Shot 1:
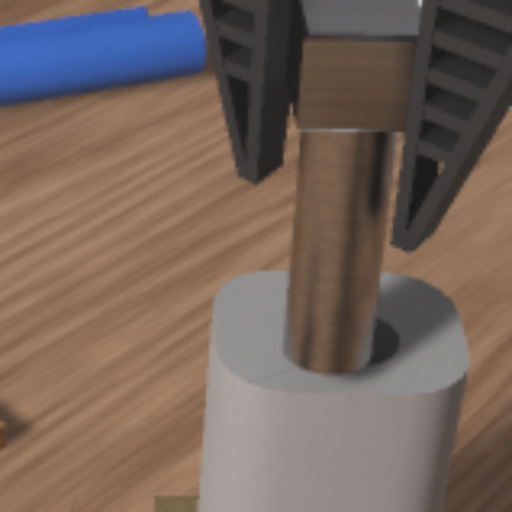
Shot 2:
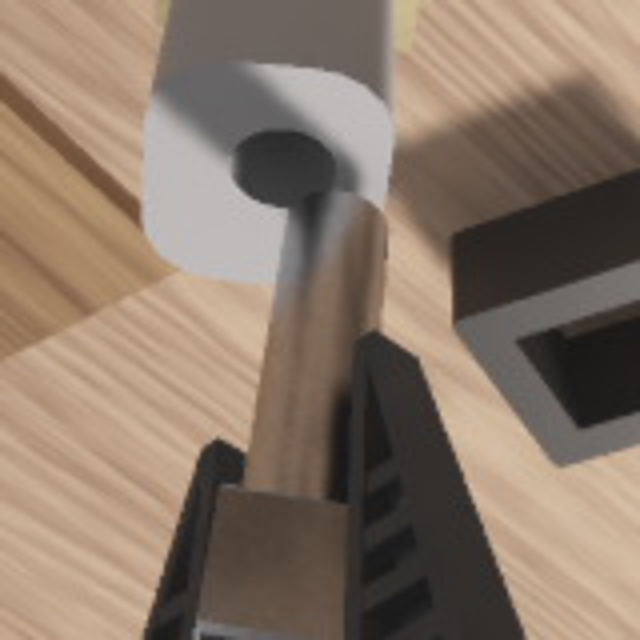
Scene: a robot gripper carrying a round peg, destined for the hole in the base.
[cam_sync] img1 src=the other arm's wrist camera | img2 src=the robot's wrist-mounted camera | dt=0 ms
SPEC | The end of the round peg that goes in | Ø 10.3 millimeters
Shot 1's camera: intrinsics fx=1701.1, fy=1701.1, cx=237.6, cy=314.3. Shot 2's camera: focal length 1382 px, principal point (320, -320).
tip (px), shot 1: (326, 349)
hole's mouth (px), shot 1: (355, 338)
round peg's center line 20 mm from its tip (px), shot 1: (342, 197)
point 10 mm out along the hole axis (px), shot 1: (364, 269)
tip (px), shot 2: (337, 228)
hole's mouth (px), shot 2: (283, 169)
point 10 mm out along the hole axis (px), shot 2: (275, 252)
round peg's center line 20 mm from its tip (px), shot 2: (314, 414)
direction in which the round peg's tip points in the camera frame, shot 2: [0.11, -0.45, 0.88]
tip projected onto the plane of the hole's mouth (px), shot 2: (338, 206)
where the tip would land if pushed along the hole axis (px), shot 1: (324, 368)
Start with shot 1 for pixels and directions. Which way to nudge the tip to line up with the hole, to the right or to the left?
right
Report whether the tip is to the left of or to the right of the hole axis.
left
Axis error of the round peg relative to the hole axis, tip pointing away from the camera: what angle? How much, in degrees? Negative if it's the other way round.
-3.2
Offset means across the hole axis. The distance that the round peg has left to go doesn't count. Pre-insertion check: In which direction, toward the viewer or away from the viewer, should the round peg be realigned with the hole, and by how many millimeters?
Away from the viewer, 7 mm
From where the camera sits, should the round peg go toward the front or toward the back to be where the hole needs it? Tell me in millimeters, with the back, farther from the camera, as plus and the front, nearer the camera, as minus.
+7 mm
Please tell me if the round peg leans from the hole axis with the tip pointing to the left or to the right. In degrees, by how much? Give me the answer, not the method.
1.0° right
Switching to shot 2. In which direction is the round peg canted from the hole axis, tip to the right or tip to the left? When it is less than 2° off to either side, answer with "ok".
right
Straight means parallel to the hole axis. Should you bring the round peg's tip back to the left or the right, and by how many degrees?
The left, 3.3°
